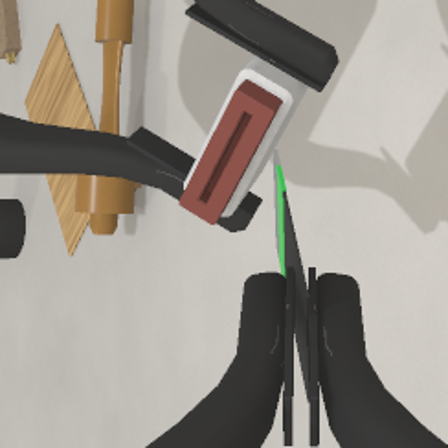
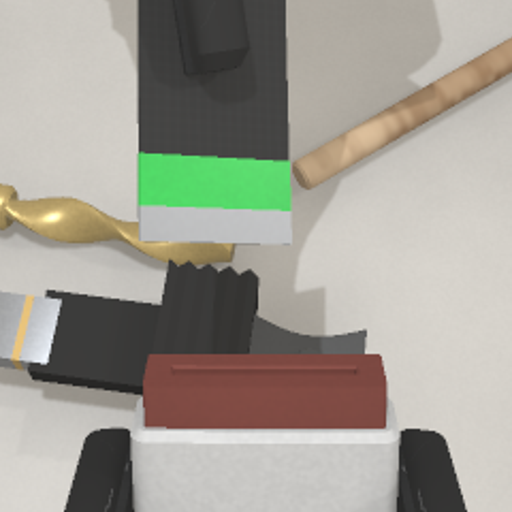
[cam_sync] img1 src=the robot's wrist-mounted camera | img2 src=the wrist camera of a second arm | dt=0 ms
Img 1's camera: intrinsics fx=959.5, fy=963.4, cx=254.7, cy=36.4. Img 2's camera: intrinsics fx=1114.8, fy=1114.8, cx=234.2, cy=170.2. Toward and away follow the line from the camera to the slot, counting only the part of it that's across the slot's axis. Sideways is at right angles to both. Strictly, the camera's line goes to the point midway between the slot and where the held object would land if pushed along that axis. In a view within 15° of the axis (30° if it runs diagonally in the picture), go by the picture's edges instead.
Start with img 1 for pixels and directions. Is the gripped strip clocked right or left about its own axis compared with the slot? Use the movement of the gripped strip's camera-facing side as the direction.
Left
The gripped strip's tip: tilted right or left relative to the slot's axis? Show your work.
Tip at (276, 198)
20 mm back along its center line: (295, 290)
If it were straight, that would be at (234, 265)
The difference has a component of 65.1 px right
At about 7.27 px/mm, that's 65.1 / 7.27 = 9.0 mm
Its rear end leans asin(9.0 / 20) = 27° that way, so its tip points left
Answer: Left
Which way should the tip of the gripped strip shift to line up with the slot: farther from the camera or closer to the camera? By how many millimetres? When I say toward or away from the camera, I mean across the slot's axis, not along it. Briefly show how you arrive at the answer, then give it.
Img 1: tip at (276, 198), slot at (224, 159)
Img 2: tip at (217, 243), slot at (264, 369)
Let g be the gap along the axis, d the offset away from img 1's camera, and s the offset to the right in img 1
s ≈ 10.6 mm
In img 1 it looks -0.5 mm out along the axis: 0.54 g + 0.84 d - 0.05 s = -0.5
In img 2 it looks 14.4 mm out along the axis: 0.88 g - 0.05 d + 0.47 s = 14.4
Solving: g = 10.3 mm, d = -6.6 mm
Answer: Farther, 6.6 mm
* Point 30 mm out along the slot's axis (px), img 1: (152, 249)
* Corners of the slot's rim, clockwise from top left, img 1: (244, 112), (251, 116), (205, 204), (198, 200)
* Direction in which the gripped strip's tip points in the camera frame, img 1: [-0.11, -0.49, 0.87]
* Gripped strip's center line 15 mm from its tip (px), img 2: (215, 115)
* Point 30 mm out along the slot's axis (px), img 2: (263, 102)
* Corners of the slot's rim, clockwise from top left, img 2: (173, 366), (355, 367), (356, 373), (172, 372)
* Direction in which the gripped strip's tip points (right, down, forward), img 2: [0.02, 0.99, -0.15]
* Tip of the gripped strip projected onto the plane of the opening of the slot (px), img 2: (218, 323)
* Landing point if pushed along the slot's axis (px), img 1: (295, 170)
